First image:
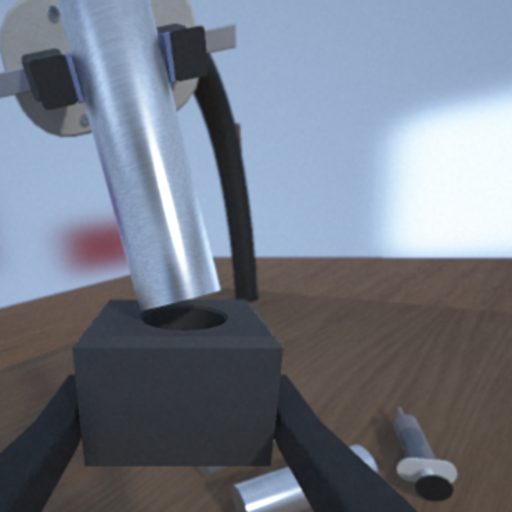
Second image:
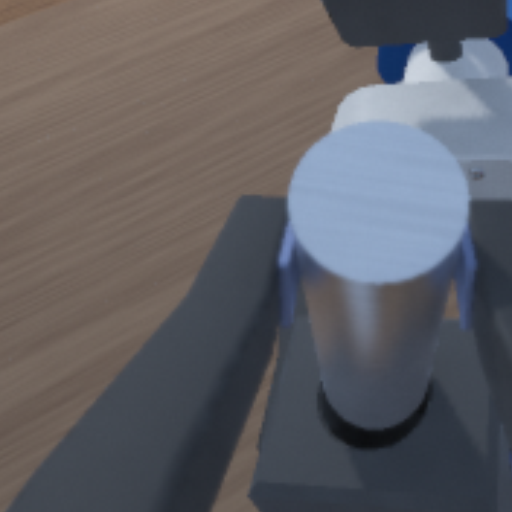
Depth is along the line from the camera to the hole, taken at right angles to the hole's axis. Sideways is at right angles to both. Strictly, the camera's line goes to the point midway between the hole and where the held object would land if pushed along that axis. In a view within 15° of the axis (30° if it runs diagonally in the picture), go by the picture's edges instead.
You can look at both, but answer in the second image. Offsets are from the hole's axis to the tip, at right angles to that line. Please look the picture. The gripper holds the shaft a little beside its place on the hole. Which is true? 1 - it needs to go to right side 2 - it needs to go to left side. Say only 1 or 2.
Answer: 2
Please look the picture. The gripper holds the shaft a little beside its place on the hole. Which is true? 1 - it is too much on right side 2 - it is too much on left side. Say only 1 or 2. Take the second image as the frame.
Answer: 1
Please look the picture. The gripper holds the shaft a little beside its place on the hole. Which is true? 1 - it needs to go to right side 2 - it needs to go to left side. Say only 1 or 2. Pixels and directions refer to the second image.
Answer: 2
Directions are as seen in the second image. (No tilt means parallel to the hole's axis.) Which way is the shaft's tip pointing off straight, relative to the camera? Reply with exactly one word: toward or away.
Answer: away
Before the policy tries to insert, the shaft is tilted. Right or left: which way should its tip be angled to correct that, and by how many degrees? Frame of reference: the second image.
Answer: Right, 6 degrees
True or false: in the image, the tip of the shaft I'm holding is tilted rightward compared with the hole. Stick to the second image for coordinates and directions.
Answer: False
